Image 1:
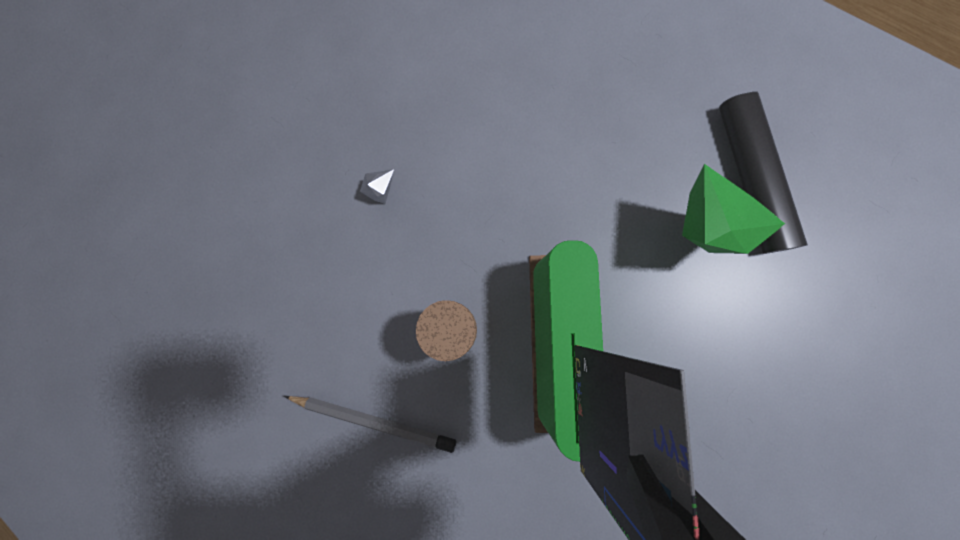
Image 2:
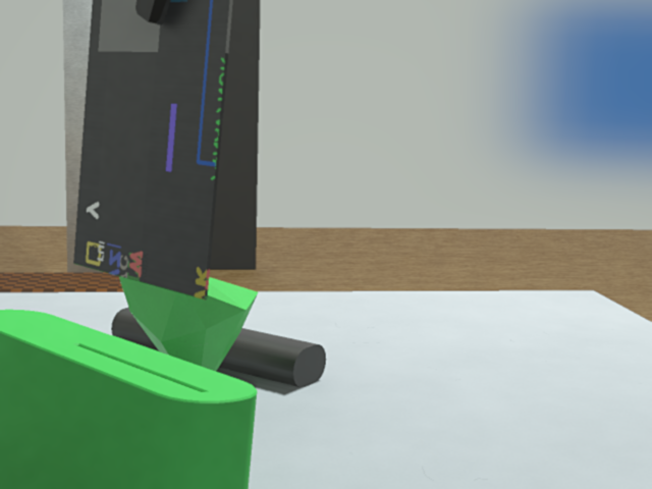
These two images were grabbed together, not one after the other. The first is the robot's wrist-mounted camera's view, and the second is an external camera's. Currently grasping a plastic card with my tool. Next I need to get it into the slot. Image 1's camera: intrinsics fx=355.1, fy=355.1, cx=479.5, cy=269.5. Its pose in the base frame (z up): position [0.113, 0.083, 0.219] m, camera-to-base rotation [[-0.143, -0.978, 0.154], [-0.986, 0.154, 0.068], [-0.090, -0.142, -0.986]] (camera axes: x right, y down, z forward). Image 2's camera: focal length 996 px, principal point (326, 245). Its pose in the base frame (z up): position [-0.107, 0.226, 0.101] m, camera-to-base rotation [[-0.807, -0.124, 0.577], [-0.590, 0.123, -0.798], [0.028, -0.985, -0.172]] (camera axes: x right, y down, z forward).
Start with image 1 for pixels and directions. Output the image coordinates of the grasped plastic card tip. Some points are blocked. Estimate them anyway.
(578, 406)
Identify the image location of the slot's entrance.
(575, 387)
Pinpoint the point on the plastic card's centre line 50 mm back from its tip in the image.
(623, 444)
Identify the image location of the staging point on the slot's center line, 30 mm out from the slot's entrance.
(594, 400)
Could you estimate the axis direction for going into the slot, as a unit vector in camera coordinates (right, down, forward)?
[-0.01, 0.14, 0.99]
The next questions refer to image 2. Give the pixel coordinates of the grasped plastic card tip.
(135, 280)
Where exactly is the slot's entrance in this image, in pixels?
(135, 365)
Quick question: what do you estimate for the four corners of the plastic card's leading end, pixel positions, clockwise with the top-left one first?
(76, 264), (79, 264), (203, 298), (200, 298)
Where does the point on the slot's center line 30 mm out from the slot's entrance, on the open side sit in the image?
(145, 249)
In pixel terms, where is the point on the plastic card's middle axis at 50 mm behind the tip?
(151, 75)
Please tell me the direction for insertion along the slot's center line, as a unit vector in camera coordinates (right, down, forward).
[-0.10, 0.99, 0.10]
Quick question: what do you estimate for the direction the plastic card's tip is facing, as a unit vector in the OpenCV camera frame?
[-0.10, 0.99, 0.10]
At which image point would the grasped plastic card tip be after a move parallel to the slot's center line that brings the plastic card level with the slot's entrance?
(128, 371)
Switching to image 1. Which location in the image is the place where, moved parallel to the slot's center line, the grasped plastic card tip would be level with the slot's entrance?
(565, 395)
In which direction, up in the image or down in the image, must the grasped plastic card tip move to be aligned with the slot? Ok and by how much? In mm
up, 4 mm
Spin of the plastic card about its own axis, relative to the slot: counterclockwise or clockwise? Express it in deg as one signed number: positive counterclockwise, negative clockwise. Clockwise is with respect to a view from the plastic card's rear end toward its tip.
0
